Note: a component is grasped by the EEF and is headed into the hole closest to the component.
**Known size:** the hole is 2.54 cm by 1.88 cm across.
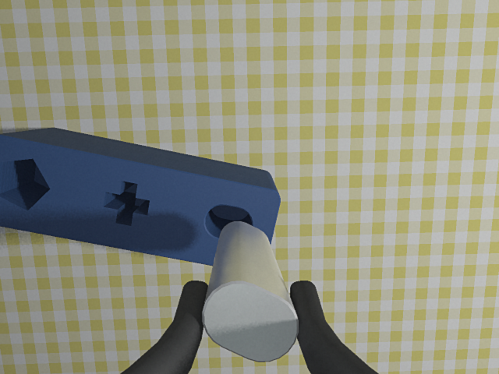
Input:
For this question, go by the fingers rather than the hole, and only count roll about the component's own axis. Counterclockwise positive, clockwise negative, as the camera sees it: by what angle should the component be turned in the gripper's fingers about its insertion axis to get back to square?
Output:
26°

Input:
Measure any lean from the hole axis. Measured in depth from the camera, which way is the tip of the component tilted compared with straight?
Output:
Away from the camera

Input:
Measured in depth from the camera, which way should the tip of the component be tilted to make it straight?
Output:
Toward the camera

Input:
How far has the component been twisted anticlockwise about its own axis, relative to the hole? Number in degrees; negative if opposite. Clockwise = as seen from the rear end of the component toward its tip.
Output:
-15

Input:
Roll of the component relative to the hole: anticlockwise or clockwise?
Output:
Clockwise

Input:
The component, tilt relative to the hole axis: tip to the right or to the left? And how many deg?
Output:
0 degrees
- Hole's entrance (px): (228,223)
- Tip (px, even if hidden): (244,242)
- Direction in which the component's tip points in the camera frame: [-0.03, -0.08, 1.00]
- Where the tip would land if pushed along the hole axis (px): (243,223)
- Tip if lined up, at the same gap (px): (226,242)
